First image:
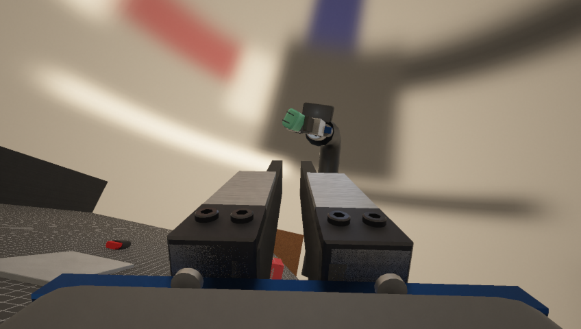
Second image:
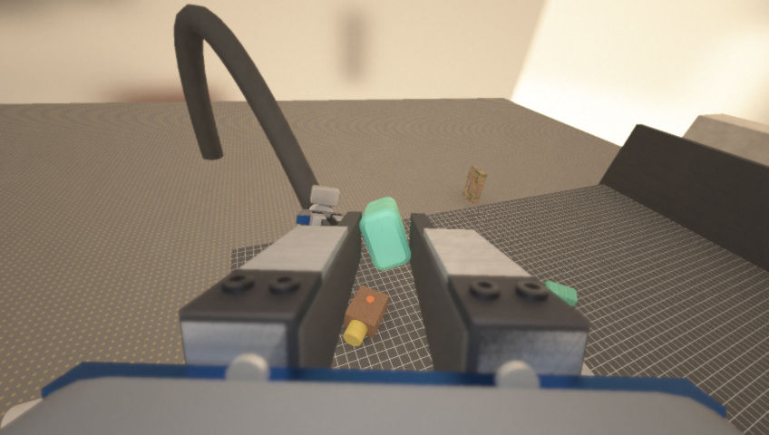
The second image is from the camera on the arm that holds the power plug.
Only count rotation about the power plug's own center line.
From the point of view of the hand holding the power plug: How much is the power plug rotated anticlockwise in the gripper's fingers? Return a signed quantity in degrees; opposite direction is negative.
20

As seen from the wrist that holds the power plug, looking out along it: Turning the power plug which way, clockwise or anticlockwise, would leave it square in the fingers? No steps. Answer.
Clockwise

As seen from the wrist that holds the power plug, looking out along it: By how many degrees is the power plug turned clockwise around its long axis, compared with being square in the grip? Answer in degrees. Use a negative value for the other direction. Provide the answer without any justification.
-20

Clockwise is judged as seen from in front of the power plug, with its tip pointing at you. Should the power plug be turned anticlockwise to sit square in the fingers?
Yes
